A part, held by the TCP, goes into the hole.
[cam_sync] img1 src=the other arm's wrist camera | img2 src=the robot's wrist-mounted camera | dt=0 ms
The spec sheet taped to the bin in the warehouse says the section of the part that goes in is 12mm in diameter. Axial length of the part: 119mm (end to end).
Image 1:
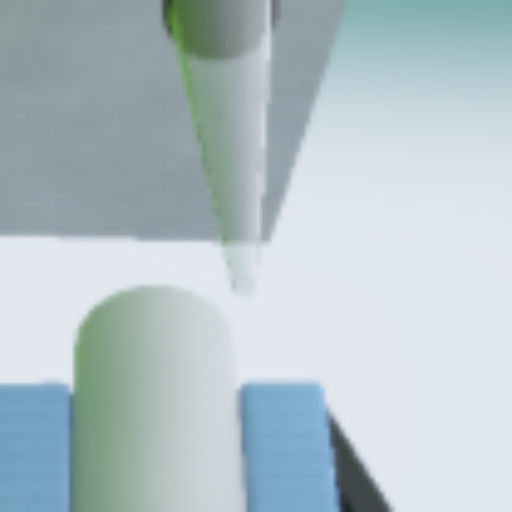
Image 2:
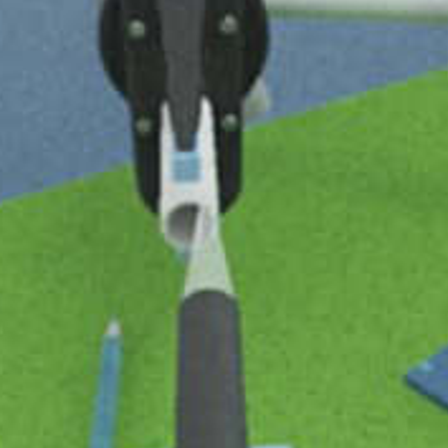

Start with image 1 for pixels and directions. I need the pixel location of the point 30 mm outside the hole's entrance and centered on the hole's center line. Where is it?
[150, 168]

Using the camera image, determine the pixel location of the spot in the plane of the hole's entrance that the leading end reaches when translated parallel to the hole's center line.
[246, 307]

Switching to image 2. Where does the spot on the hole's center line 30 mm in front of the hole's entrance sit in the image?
[191, 284]

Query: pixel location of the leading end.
[206, 199]

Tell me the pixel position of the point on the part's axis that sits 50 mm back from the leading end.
[208, 304]

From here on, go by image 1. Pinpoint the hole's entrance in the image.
[154, 345]

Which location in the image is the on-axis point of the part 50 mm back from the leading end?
[222, 28]

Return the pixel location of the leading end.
[244, 288]

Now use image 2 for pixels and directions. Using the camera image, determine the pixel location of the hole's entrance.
[189, 225]

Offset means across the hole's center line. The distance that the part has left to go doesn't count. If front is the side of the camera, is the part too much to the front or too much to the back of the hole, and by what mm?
Too much to the front, 8.7 mm.

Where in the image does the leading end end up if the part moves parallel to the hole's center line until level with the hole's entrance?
[206, 194]
